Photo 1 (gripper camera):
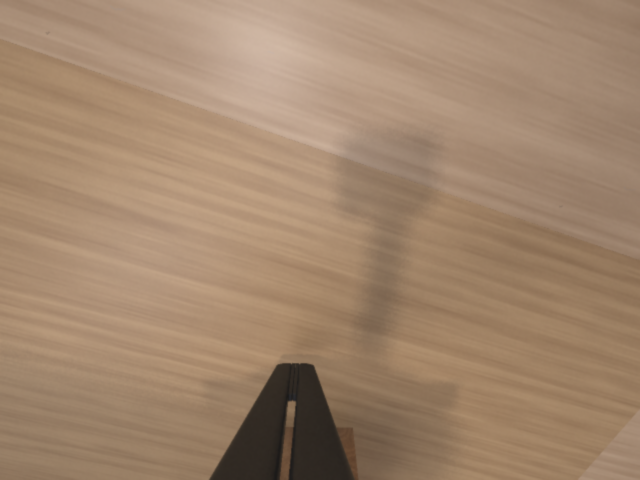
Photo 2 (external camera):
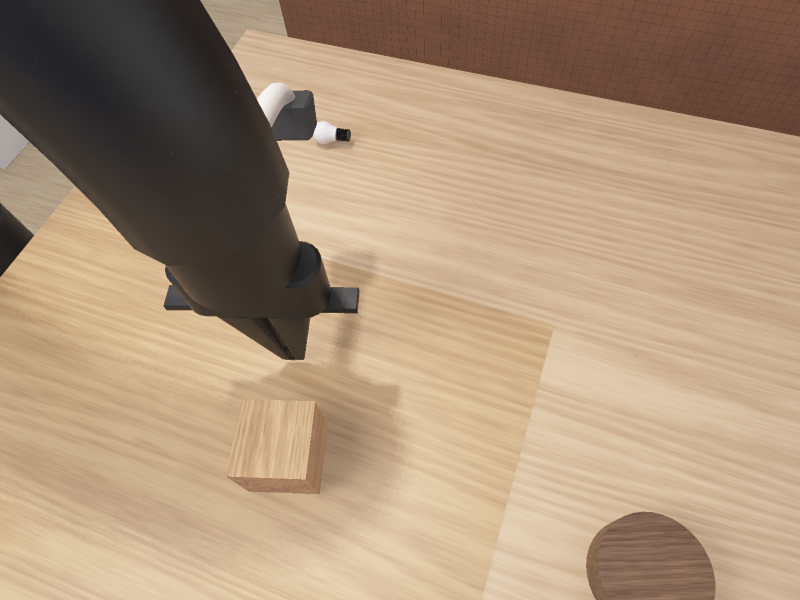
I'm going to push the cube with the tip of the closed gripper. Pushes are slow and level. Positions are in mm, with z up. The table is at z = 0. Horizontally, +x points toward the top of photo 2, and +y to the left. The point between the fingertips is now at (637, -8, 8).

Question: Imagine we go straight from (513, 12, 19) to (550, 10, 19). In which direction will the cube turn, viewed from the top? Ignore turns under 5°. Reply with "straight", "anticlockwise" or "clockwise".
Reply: clockwise
